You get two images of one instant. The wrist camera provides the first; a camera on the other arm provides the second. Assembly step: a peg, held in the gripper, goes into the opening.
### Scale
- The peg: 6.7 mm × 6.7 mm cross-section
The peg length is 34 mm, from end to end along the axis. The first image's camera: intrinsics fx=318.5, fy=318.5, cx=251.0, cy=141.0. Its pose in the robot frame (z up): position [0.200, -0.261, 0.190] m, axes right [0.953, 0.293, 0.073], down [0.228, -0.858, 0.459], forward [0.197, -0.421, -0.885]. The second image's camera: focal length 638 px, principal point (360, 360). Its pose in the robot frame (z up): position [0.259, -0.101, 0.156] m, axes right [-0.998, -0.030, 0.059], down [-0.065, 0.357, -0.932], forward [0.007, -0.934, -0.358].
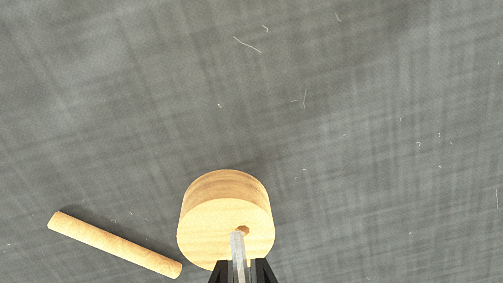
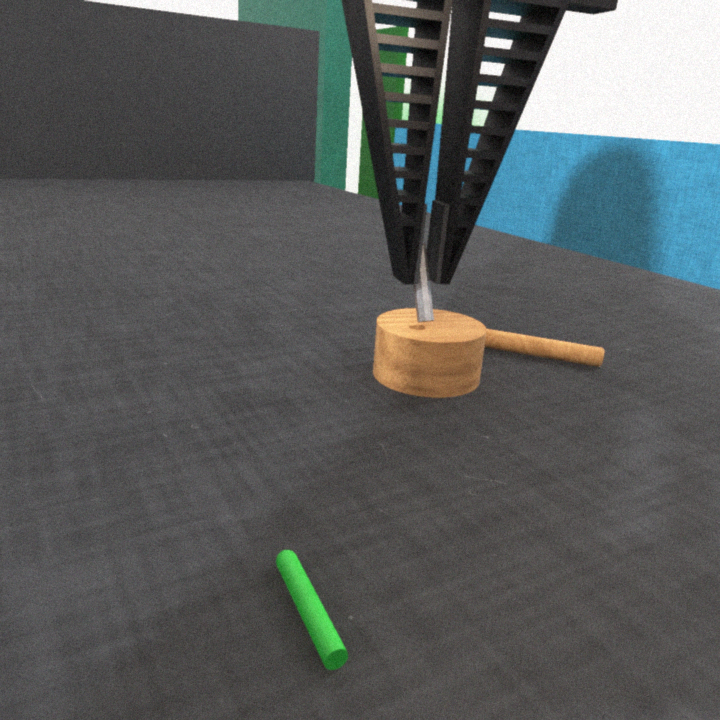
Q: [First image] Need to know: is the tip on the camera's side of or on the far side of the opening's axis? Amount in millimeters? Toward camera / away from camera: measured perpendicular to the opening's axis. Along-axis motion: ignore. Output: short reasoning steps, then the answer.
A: The first image: tip at (236, 233), opening at (242, 231)
The second image: tip at (425, 321), opening at (417, 327)
Let g be the gap along the axis, d the offset away from the first image's camera, and s the offset to the right in the first image
s ≈ -3.2 mm
In the first image it looks 0.8 mm out along the axis: 0.68 g + 0.73 d + 0.01 s = 0.8
In the second image it looks 2.7 mm out along the axis: 0.95 g + 0.28 d - 0.12 s = 2.7
Solving: g = 2.9 mm, d = -1.6 mm
=> Camera's side, 1.6 mm
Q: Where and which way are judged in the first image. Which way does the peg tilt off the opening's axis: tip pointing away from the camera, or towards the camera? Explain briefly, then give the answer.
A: If it were straight, the peg would be seen about 43° from end-on
It's seen about 65° from end-on
Its rear end leans 65 - 43 = 22° away from the camera, so its tip points towards the camera
=> Towards
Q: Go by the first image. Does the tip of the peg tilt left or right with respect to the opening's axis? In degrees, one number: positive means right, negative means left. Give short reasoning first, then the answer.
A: Tip at (236, 233)
20 mm back along its center line: (241, 275)
If it were straight, that would be at (237, 266)
The difference has a component of 2.9 px right
At about 2.3 px/mm, that's 2.9 / 2.3 = 1.3 mm
Its rear end leans asin(1.3 / 20) = 4° that way, so its tip points left
=> -4
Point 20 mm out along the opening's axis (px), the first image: (244, 263)
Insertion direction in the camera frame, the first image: [-0.07, -0.46, 0.89]
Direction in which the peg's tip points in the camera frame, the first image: [-0.14, -0.75, 0.65]
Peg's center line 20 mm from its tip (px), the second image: (420, 275)
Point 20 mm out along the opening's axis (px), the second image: (421, 282)
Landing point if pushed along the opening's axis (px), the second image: (425, 327)
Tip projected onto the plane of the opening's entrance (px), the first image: (235, 229)
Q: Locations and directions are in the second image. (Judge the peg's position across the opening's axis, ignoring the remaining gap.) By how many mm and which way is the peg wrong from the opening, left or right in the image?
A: 3.5 mm right
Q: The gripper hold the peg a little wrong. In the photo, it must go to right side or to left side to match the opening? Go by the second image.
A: Left side
